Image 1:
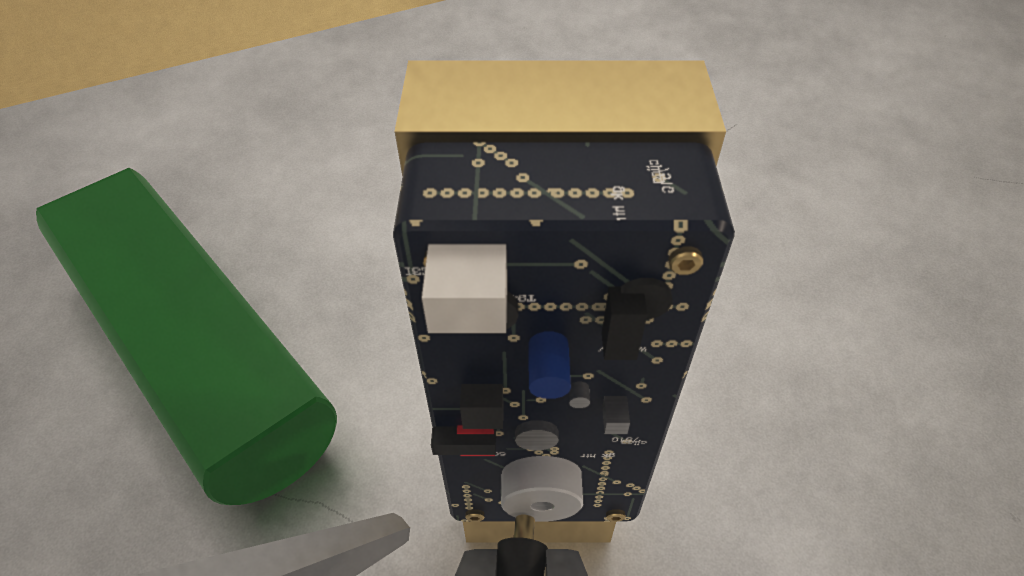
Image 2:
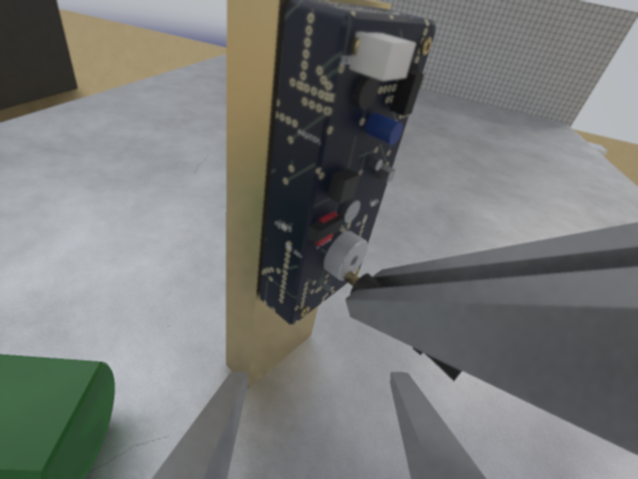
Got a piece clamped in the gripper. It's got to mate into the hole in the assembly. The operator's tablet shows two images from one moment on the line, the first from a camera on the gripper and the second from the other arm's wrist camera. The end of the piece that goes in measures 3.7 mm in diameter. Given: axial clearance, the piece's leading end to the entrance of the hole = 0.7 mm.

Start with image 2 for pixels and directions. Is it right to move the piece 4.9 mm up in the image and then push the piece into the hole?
No. Tilt the piece's tail end 3 degrees up in the image and 4 degrees away from the camera, pivoting on its leading end. Then make that move, and slide it straight in.
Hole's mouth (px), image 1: [542, 506]
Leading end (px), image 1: [525, 518]
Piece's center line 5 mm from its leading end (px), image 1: [522, 545]
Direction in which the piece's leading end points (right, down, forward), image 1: [0.09, -0.76, 0.64]
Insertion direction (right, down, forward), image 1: [0.00, -0.77, 0.64]
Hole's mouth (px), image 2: [354, 261]
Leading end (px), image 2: [347, 275]
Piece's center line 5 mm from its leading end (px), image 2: [359, 284]
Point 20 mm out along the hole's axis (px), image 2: [407, 296]
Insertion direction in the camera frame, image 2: [-0.75, -0.50, 0.44]
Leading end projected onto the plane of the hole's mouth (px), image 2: [345, 274]
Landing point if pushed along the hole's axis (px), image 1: [525, 514]
